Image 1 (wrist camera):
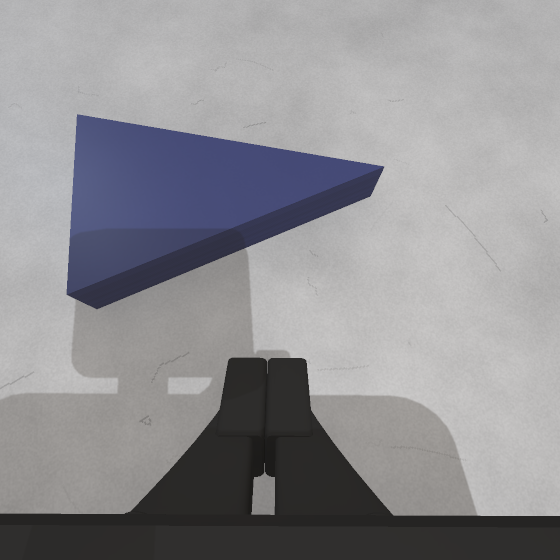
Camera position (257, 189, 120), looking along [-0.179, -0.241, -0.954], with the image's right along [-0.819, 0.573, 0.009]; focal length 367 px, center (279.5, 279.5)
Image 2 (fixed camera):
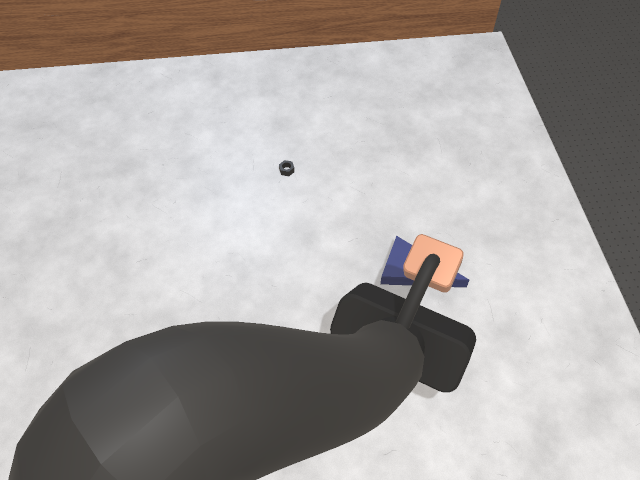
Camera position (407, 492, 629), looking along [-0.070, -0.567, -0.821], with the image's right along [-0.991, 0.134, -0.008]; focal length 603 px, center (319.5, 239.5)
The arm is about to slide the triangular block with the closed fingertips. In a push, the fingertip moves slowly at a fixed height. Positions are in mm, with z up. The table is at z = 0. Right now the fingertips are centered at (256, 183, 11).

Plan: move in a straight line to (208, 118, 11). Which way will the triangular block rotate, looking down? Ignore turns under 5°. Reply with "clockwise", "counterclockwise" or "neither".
counterclockwise

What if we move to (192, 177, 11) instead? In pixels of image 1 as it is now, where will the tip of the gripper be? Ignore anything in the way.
(418, 242)
